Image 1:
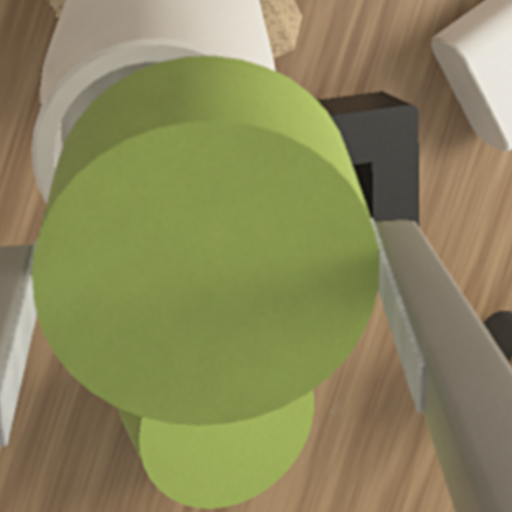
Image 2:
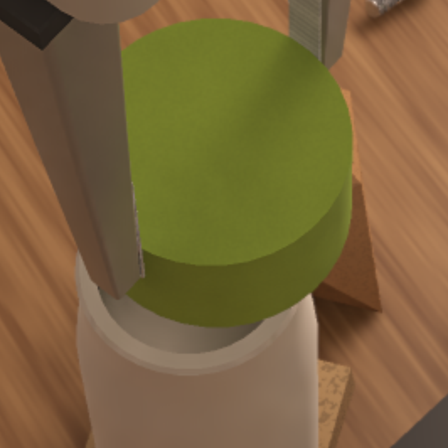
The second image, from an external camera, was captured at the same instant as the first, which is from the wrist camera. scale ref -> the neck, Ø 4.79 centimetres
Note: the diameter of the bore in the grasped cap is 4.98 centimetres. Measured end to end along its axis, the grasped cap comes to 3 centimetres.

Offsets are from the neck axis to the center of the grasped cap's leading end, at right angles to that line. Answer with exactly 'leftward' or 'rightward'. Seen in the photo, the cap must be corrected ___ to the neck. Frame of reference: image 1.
leftward

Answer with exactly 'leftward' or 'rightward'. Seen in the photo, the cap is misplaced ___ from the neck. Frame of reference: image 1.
rightward

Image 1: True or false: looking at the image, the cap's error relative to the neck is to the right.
True
